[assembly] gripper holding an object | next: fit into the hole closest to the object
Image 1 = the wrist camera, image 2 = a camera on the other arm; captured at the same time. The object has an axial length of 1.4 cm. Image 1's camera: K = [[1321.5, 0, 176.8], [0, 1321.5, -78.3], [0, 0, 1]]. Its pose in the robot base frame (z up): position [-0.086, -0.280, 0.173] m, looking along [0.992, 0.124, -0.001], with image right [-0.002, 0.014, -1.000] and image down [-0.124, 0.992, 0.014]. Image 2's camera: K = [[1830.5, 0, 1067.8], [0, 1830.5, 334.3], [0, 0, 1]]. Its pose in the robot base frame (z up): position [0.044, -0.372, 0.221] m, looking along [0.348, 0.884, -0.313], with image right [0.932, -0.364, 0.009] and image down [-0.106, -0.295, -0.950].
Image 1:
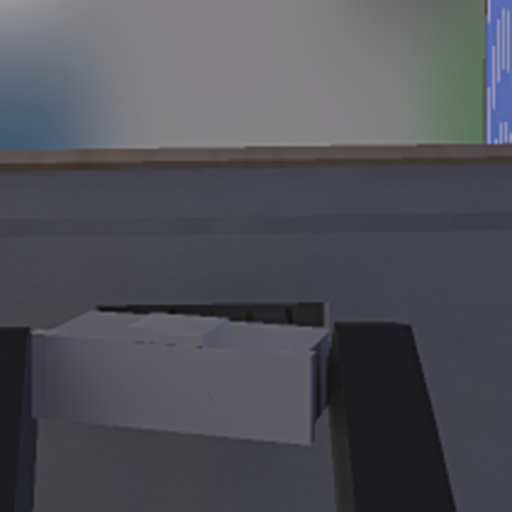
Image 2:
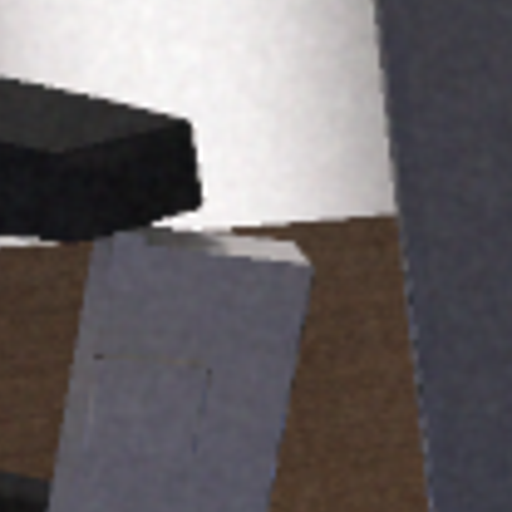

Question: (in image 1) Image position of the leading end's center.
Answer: [207, 354]

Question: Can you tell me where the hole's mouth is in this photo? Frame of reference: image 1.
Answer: [212, 335]

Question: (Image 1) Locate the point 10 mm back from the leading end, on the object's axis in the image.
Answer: [178, 376]

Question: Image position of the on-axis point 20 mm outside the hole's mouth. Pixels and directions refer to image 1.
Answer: [218, 432]

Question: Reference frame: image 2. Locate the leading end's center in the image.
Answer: [278, 398]

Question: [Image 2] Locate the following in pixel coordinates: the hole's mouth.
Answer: [418, 380]

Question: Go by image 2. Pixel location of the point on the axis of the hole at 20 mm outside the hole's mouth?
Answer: [151, 409]

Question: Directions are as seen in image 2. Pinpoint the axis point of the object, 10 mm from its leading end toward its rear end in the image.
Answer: [140, 388]

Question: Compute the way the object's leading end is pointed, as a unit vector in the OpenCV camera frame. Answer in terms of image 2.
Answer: [0.78, 0.10, 0.62]

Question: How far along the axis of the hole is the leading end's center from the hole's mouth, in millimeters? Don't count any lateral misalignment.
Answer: 10.6 mm

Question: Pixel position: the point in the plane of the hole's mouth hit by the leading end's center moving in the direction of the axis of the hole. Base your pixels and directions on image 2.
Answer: [419, 383]

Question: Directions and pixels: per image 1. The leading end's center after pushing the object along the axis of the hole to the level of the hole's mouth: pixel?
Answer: [205, 309]

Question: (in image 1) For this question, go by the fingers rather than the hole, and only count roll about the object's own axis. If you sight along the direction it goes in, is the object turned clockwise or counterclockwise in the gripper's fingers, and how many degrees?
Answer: Clockwise, 2.0 degrees

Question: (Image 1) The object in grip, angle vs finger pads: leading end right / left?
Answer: right

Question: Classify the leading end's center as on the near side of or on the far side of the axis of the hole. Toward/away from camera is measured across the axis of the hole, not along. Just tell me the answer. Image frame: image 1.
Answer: near side

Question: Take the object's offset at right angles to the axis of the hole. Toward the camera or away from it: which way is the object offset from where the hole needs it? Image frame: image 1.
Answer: Toward

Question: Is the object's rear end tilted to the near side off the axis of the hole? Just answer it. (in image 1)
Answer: yes

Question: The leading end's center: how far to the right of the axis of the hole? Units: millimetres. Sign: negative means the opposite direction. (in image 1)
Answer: -0.6

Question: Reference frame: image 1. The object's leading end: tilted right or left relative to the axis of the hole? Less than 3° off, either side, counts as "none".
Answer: right

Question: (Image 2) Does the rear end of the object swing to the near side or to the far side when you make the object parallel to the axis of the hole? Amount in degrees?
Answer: far side, 18.5°

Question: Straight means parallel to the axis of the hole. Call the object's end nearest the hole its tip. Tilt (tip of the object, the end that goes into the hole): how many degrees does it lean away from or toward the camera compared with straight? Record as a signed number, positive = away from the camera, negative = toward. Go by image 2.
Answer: 18.5°
